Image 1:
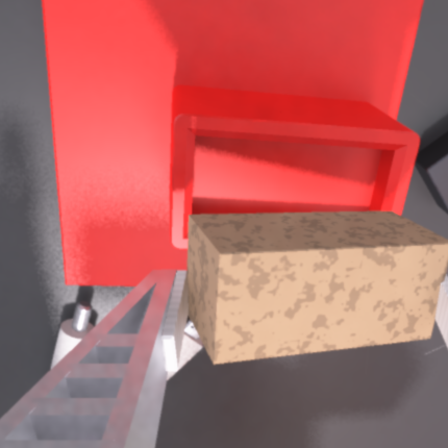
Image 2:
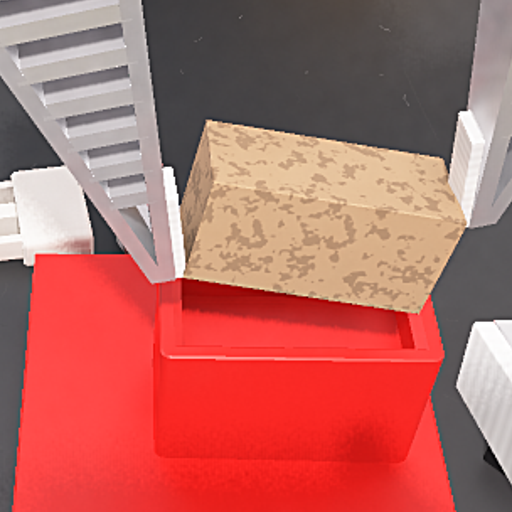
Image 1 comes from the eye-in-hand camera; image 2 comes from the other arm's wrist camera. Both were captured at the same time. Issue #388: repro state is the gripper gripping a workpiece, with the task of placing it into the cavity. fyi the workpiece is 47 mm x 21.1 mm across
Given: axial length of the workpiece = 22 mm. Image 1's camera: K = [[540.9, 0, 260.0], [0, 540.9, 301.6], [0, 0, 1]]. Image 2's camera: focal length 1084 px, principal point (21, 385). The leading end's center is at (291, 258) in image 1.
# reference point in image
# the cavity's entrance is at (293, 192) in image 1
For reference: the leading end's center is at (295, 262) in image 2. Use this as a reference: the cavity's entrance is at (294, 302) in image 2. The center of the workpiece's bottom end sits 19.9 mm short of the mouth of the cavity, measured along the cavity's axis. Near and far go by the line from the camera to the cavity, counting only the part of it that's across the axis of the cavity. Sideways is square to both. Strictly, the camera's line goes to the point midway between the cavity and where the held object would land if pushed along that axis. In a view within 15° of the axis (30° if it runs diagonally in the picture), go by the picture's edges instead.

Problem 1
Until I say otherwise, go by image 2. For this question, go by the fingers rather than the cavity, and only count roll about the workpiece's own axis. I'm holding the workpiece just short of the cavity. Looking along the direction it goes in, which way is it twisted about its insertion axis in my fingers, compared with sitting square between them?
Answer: Clockwise
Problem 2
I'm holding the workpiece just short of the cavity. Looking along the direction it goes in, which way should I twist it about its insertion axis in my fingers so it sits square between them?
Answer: Counterclockwise
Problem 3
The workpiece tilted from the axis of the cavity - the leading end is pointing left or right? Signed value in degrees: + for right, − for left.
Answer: -9.5
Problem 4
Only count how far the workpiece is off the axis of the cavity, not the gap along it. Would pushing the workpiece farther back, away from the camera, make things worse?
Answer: No
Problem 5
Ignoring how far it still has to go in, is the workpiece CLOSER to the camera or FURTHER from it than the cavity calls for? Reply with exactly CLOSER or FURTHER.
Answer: CLOSER
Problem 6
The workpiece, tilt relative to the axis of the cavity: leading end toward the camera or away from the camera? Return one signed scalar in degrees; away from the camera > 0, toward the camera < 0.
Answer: -8.1
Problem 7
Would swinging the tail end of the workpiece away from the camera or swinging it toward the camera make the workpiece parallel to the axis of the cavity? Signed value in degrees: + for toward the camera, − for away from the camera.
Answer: +8.1
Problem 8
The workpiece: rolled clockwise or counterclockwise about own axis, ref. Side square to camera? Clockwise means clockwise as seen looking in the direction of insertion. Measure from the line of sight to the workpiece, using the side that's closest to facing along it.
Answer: Counterclockwise
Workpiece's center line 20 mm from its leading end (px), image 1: (332, 296)
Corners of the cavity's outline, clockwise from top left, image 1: (195, 137), (398, 152), (377, 239), (191, 231)
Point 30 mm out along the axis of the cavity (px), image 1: (323, 244)
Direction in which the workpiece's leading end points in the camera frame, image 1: [-0.34, -0.42, 0.84]
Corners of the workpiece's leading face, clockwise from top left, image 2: (178, 213), (398, 248), (418, 314), (182, 278)
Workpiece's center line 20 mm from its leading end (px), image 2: (329, 180)
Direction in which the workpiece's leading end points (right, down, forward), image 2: [-0.14, 0.70, 0.70]
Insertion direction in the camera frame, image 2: [0.06, 0.64, 0.77]
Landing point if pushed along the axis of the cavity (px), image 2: (282, 329)
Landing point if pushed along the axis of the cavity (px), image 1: (276, 223)
